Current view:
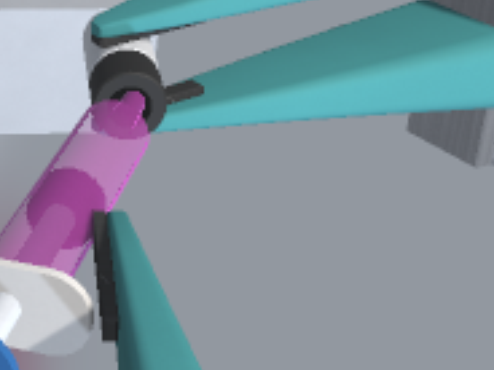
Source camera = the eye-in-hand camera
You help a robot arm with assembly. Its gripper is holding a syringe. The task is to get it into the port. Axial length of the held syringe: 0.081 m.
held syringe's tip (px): (134, 101)
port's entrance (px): (129, 107)
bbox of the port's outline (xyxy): [107, 86, 152, 127]
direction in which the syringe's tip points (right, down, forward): [0.33, -0.53, 0.78]
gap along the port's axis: 6.0 mm
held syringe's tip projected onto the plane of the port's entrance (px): (131, 87)
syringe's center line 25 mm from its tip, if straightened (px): (148, 167)

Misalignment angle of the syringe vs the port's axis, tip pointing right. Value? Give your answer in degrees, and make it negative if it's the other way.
+20

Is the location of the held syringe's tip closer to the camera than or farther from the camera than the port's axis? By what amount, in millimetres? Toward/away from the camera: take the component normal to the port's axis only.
3.9 mm closer

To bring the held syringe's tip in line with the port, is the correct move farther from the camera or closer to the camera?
farther
